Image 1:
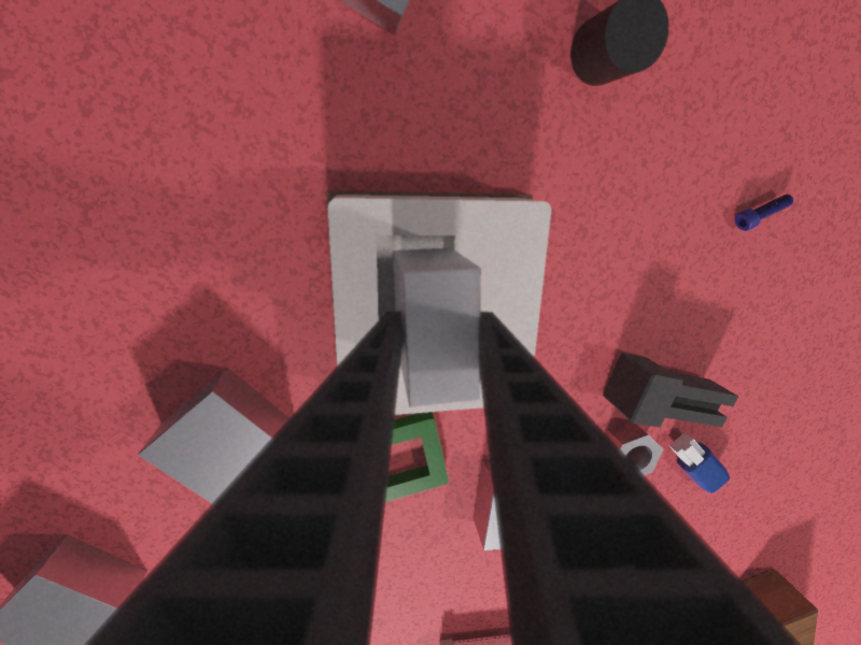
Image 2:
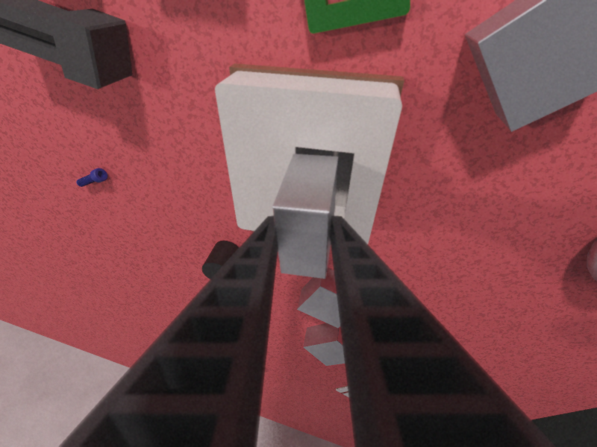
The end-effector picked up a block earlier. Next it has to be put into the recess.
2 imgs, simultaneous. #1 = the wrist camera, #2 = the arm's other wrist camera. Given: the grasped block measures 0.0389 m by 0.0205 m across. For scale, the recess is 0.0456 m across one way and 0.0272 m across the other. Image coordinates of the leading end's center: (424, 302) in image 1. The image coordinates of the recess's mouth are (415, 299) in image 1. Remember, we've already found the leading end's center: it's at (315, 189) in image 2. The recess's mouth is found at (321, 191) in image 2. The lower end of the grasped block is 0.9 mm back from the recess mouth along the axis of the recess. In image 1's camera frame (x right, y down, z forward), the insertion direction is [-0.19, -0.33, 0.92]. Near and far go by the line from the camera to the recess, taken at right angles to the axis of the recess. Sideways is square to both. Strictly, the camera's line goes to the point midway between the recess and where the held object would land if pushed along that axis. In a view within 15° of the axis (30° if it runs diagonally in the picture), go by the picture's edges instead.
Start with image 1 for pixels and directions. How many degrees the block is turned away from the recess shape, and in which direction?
3° counterclockwise
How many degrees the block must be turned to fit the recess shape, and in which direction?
3° clockwise
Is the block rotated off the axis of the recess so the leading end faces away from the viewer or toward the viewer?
away
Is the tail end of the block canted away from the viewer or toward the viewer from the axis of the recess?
toward
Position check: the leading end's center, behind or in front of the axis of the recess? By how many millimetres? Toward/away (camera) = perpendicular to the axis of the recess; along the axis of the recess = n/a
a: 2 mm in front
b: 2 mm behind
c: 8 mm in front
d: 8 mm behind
b
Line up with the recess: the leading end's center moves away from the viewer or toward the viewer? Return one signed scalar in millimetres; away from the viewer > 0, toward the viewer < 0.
-2
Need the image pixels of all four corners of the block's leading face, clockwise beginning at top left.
(392, 250), (451, 247), (452, 350), (398, 355)
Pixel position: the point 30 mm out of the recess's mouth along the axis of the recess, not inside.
(429, 328)
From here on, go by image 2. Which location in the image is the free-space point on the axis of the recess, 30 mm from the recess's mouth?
(311, 230)
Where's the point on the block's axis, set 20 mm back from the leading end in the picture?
(309, 215)
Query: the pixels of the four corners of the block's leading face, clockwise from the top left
(293, 153), (338, 156), (333, 220), (296, 216)
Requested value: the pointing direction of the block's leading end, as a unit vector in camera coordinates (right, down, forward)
[0.17, -0.67, 0.73]
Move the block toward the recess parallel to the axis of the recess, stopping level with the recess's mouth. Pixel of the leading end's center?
(315, 188)
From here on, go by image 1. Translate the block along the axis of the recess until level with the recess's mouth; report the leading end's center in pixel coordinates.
(423, 302)
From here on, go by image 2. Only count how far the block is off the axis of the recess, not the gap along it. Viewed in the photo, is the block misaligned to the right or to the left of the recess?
Left
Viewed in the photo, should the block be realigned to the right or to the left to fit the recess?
Right
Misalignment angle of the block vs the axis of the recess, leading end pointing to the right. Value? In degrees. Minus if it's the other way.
-1
